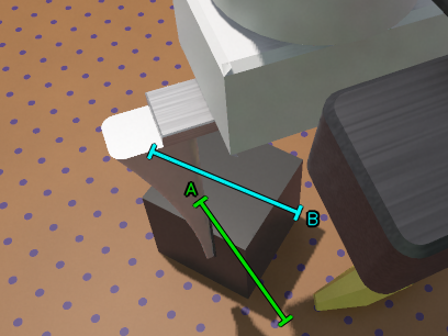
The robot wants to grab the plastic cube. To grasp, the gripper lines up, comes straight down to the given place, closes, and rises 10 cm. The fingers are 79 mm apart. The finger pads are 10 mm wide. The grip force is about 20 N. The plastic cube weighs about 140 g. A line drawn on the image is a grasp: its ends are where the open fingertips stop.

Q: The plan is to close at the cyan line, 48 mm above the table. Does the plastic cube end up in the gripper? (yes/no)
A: yes
